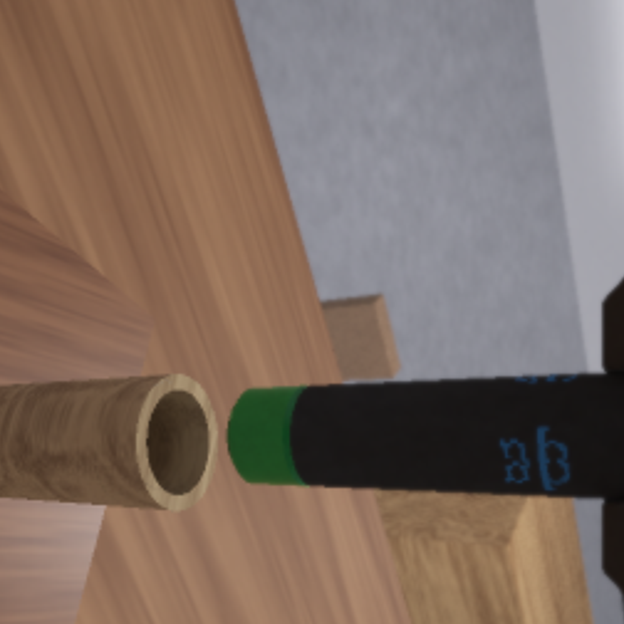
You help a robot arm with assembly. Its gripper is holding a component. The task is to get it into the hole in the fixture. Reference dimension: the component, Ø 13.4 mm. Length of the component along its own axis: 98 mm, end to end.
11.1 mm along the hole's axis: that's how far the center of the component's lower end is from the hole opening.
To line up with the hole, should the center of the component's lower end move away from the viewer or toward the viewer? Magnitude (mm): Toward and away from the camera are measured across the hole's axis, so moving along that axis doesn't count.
1 mm toward

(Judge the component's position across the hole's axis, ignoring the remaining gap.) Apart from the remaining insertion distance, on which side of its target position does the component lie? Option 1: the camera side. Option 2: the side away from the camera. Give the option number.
2

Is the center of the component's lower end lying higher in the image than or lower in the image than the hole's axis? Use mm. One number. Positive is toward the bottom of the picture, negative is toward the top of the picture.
-1

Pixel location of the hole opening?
[179, 442]

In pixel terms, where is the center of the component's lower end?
[248, 435]

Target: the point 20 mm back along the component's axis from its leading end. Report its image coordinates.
[391, 435]

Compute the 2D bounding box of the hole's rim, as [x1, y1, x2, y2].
[146, 389, 209, 495]

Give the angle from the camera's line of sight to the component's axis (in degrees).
59.5

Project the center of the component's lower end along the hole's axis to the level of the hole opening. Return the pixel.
[183, 435]
